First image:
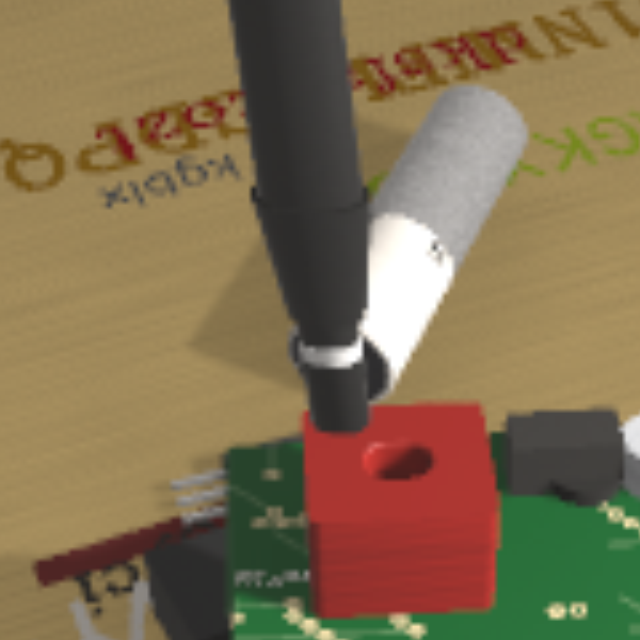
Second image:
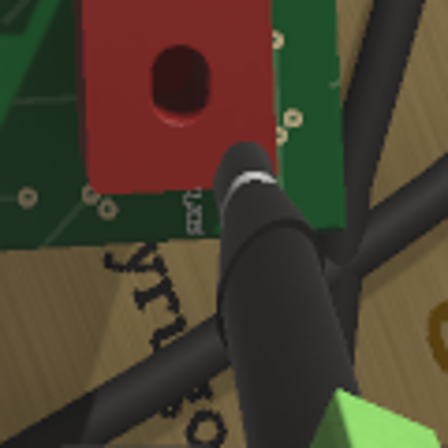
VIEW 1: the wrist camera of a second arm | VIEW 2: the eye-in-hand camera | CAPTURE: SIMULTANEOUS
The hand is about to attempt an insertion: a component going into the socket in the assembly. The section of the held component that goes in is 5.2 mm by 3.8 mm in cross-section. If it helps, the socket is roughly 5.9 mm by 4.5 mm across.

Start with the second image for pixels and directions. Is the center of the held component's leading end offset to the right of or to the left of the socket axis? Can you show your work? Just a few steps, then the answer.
Tip at (241, 173), socket at (179, 85)
Gap along the axis ≈ 7.9 mm
Pushed straight in, it lands at (226, 147)
Its miss has a component of 46.8 px right
Scale that way ≈ 12.49 px/mm
Offset = 46.8 / 12.49 = 3.7 mm
Final answer: right

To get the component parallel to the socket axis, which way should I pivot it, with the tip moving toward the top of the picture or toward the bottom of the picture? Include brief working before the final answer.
Tip at (241, 173)
30 mm back along its center line: (283, 342)
If it were straight, that would be at (316, 299)
The difference has a component of 43.9 px toward the bottom of the picture
At about 16.77 px/mm, that's 43.9 / 16.77 = 2.6 mm
Its rear end leans asin(2.6 / 30) = 5° that way, so its tip points toward the top of the picture
Final answer: down

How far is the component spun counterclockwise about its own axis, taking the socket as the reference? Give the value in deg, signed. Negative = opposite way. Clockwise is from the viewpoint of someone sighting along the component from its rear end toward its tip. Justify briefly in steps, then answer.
Across its tip, its midline runs from (218, 163) to (264, 183)
Matched to the socket, that would run from (216, 174) to (267, 172)
So it's rolled about 26° clockwise
Final answer: -26

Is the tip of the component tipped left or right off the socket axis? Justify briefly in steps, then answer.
Tip at (241, 173)
30 mm back along its center line: (283, 342)
If it were straight, that would be at (316, 299)
The difference has a component of 32.0 px left
At about 16.38 px/mm, that's 32.0 / 16.38 = 2.0 mm
Its rear end leans asin(2.0 / 30) = 4° that way, so its tip points right
Final answer: right

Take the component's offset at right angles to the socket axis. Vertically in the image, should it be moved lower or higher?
Higher

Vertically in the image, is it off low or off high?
Low
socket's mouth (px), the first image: (398, 460)
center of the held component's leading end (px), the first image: (340, 421)
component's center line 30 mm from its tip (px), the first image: (297, 100)
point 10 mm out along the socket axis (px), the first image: (398, 372)
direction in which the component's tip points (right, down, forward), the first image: [0.11, 0.75, 0.65]
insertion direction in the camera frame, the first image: [0.03, 0.71, 0.70]
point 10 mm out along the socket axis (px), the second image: (195, 113)
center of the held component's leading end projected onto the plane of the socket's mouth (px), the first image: (342, 490)

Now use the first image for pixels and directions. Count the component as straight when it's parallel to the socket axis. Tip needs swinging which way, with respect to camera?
Away from the camera.

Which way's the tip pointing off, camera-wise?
Toward the camera.
